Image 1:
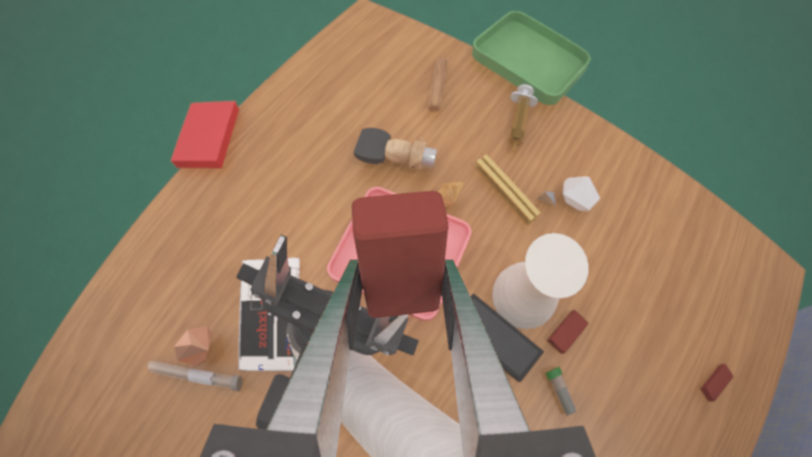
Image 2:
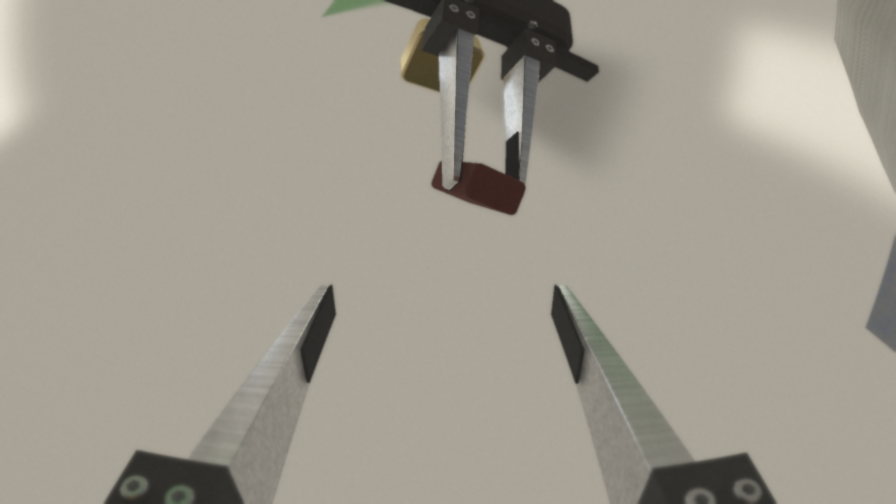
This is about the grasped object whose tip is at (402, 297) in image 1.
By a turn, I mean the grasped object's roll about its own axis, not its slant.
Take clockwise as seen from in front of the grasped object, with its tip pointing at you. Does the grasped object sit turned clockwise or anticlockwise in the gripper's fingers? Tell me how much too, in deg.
7 degrees clockwise
